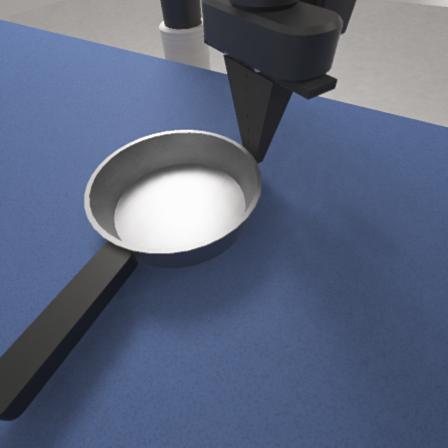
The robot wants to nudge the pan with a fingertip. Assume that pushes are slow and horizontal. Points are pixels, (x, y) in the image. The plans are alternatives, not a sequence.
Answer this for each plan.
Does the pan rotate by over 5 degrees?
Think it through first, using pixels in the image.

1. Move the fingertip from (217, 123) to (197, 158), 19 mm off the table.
Center of mass: (173, 205)
Looking along the push, its line passes 3 mm left of the center of mass.
That leaves almost no lever to turn it.
Answer: No.

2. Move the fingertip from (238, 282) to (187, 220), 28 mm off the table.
Center of mass: (173, 205)
Looking along the push, its line passes 4 mm left of the center of mass.
That leaves almost no lever to turn it.
Answer: No.
